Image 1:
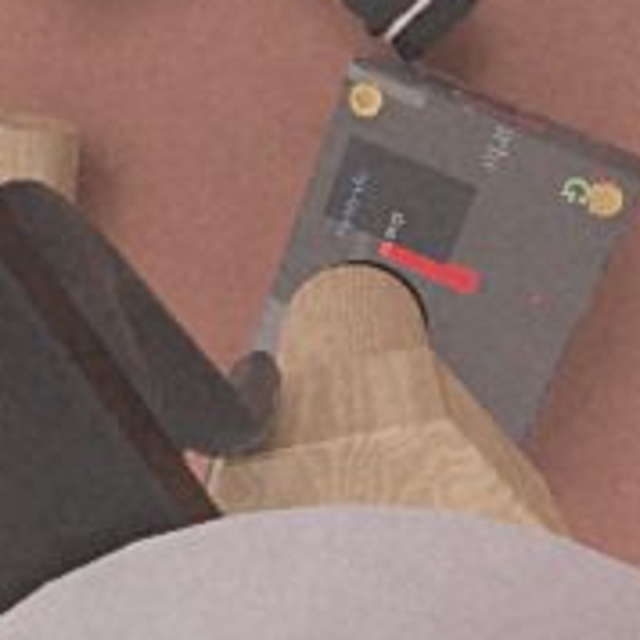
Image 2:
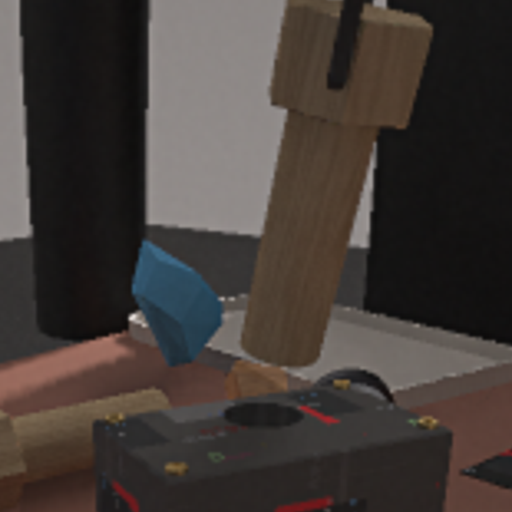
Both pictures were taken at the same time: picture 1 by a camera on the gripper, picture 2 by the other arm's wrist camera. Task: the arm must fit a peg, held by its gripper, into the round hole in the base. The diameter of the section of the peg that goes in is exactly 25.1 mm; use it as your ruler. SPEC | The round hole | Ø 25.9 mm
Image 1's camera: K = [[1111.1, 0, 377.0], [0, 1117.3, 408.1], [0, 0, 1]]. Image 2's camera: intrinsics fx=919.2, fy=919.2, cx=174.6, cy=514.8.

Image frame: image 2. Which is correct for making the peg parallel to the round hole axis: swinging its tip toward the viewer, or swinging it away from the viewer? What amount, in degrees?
Toward, 10 degrees
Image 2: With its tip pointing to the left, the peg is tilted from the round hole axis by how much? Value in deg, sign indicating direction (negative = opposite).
10
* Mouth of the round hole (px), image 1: (363, 326)
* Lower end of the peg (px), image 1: (353, 336)
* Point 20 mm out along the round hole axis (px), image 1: (338, 353)
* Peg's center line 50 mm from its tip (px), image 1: (360, 441)
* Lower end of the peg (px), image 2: (279, 348)
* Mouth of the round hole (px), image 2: (262, 414)
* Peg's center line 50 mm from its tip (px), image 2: (317, 186)
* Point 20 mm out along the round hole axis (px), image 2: (264, 353)
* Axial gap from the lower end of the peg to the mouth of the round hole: 21.3 mm
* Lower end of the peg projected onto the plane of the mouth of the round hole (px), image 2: (277, 414)
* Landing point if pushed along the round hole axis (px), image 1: (378, 308)
